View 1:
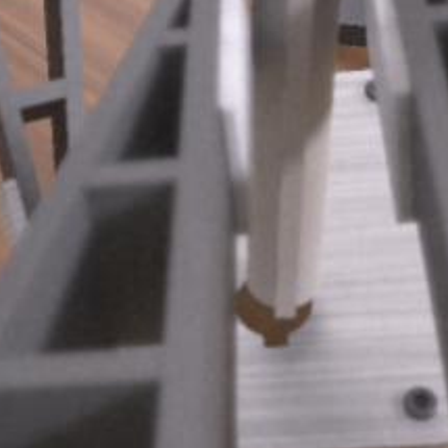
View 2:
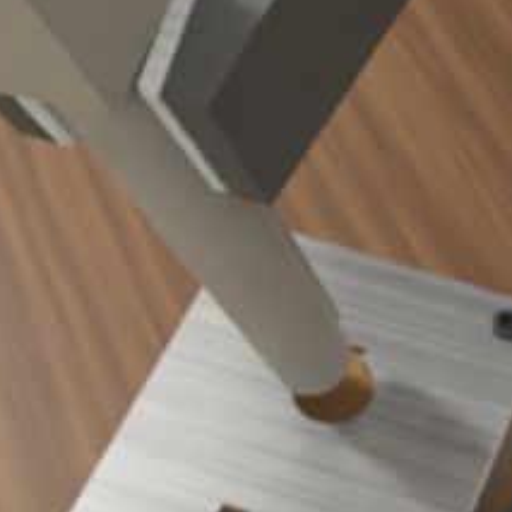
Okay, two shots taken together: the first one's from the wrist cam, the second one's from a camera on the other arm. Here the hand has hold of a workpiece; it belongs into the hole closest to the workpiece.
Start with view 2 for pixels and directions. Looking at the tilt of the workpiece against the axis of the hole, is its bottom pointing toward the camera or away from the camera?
Away
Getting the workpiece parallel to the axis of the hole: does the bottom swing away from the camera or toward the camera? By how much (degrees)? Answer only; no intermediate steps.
Toward, 4°
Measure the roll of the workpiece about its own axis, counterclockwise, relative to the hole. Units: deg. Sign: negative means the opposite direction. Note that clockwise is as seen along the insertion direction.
0
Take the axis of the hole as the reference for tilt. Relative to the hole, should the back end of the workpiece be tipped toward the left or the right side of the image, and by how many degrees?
Toward the right side, 11 degrees
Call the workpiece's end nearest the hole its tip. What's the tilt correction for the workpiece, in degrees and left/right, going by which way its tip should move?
11° left
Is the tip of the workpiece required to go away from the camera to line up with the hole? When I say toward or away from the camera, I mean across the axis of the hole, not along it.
No
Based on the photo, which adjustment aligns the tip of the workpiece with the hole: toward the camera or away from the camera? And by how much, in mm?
Toward, 1.1 mm
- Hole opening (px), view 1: [273, 302]
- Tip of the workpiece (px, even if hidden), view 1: [282, 281]
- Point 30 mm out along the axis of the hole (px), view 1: [255, 185]
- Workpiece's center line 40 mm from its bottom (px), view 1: [292, 71]
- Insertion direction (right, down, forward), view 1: [0.15, 0.66, 0.74]
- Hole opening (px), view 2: [333, 387]
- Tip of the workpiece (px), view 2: [314, 360]
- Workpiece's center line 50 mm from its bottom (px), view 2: [129, 102]
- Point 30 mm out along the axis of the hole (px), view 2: [293, 243]
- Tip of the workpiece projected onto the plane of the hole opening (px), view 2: [321, 383]
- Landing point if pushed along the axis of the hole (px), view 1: [285, 301]
